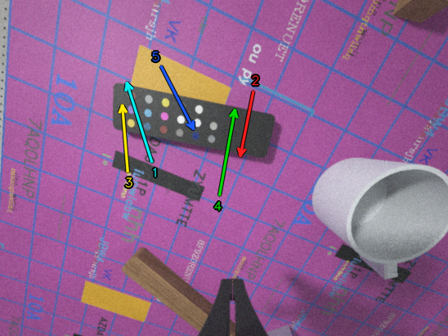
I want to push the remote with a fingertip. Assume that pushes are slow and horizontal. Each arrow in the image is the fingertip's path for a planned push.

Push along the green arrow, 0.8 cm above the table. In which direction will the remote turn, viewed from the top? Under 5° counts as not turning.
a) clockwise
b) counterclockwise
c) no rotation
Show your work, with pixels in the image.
The push goes from [219, 195] to [234, 110].
In the image, it goes mostly up.
The center of mass is at [194, 122].
The push's line passes right of the center of mass.
Pushing up, right of the center of mass, turns it counterclockwise.
Answer: b
